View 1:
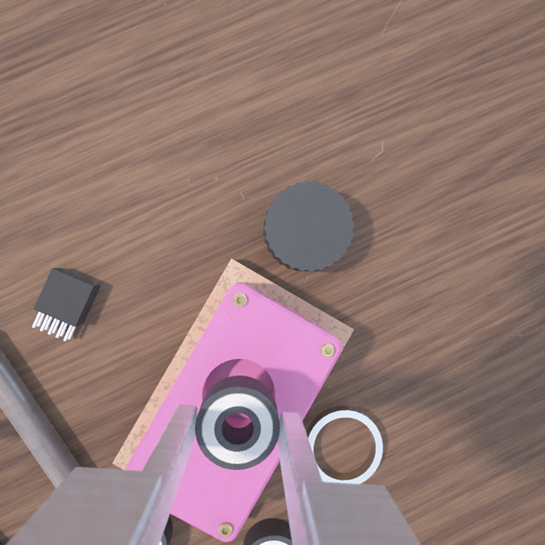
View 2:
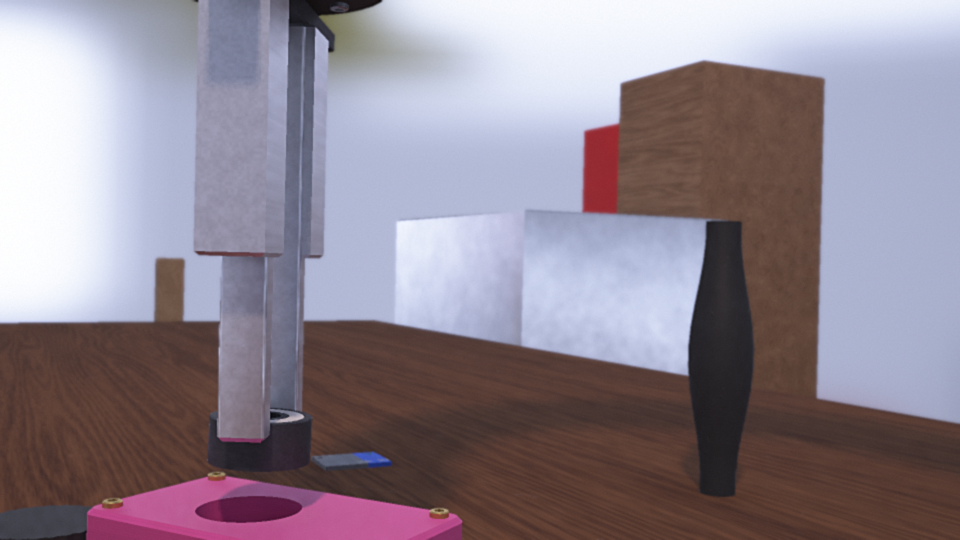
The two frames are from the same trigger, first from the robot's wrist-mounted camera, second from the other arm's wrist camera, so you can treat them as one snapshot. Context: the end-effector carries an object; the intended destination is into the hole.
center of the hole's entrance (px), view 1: (238, 395)
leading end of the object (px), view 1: (239, 413)
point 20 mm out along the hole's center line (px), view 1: (236, 415)
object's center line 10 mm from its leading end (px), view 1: (237, 426)
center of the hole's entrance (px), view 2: (249, 508)
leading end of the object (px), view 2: (259, 460)
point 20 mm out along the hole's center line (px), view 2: (251, 431)
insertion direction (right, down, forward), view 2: [-0.02, 1.00, 0.01]
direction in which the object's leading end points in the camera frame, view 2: [-0.06, 1.00, 0.01]
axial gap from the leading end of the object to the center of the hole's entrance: 12.3 mm
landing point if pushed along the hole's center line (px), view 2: (258, 508)
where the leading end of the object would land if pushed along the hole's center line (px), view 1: (240, 401)

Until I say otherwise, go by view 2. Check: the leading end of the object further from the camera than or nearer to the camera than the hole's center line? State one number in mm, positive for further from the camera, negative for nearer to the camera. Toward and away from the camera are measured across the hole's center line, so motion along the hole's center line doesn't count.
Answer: 0.0

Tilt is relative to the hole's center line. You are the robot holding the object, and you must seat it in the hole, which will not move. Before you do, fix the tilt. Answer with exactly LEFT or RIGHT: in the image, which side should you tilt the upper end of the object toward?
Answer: LEFT

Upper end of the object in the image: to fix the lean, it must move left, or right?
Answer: left

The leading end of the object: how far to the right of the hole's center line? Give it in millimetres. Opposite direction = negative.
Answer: 2.2

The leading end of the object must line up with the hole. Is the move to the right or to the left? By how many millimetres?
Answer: 2.2 mm left

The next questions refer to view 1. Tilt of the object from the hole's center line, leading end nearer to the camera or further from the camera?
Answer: nearer
